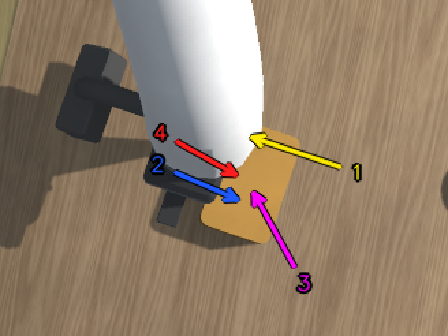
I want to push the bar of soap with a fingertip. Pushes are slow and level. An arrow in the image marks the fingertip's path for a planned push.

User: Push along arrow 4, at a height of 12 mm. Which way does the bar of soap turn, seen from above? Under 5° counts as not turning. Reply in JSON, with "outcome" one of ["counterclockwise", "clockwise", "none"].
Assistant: {"outcome": "none"}
